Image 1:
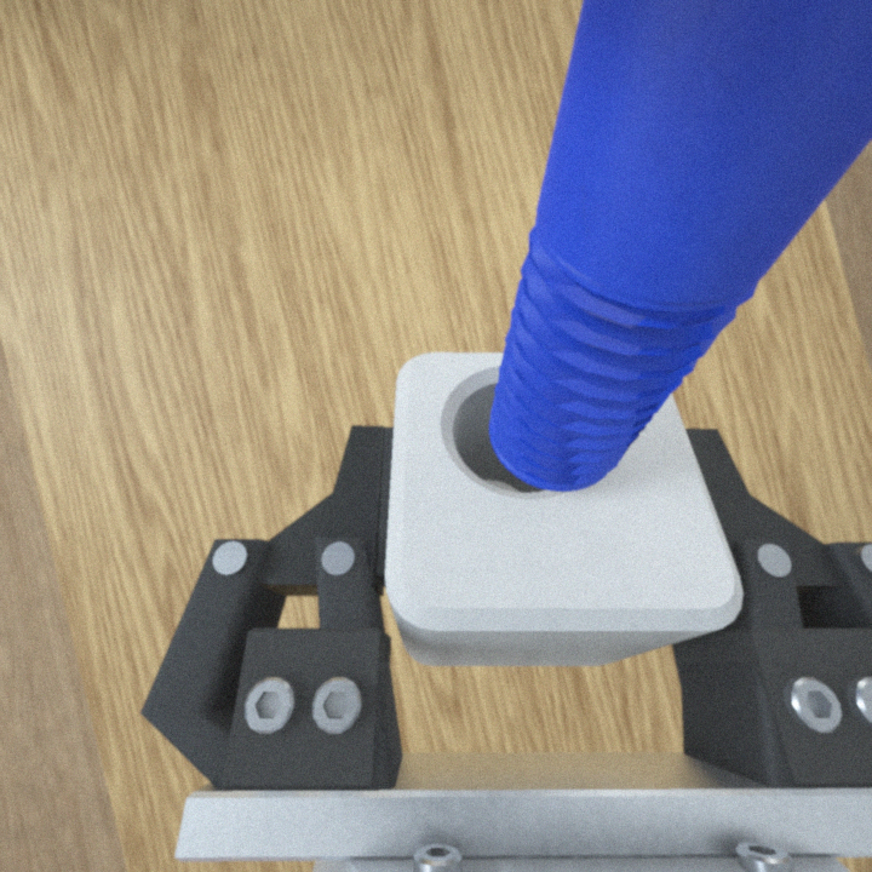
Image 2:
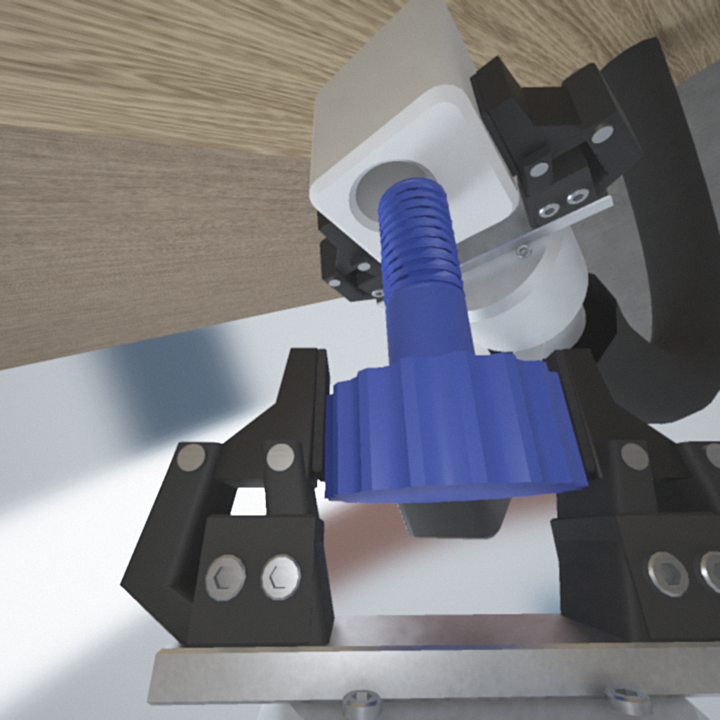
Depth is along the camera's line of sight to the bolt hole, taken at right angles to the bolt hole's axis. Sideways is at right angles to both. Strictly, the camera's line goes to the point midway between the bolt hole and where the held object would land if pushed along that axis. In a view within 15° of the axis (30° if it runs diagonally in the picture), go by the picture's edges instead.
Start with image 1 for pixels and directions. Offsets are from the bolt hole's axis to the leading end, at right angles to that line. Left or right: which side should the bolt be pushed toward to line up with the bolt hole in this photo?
left
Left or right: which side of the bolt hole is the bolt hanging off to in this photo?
right
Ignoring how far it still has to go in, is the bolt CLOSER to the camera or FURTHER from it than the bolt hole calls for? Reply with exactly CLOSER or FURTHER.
CLOSER
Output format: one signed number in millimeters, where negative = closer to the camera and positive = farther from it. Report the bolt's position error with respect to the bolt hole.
-1.3
